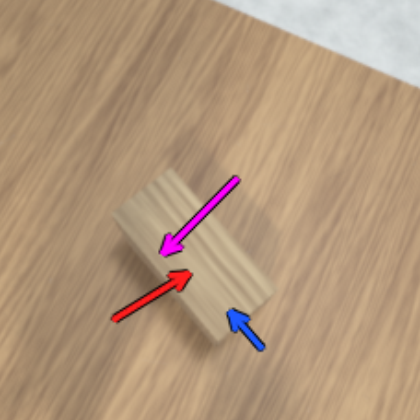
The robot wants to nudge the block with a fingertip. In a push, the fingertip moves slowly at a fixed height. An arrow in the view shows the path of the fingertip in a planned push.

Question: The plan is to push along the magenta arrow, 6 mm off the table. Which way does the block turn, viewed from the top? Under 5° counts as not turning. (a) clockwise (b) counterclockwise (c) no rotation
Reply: b
